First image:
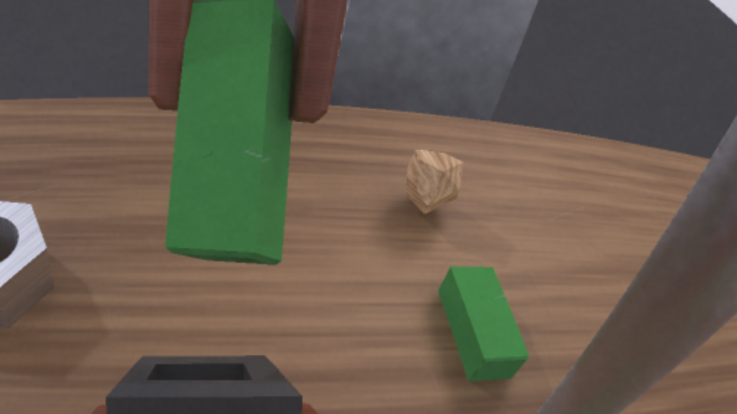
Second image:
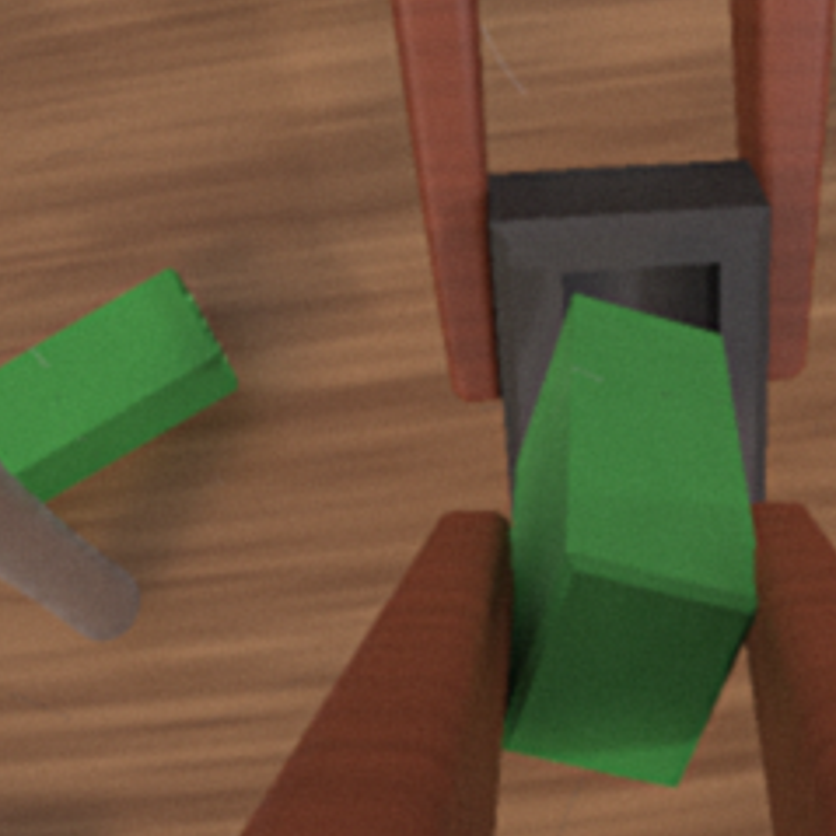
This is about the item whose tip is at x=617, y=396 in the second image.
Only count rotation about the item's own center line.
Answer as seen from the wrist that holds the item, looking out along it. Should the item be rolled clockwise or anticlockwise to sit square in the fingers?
anticlockwise
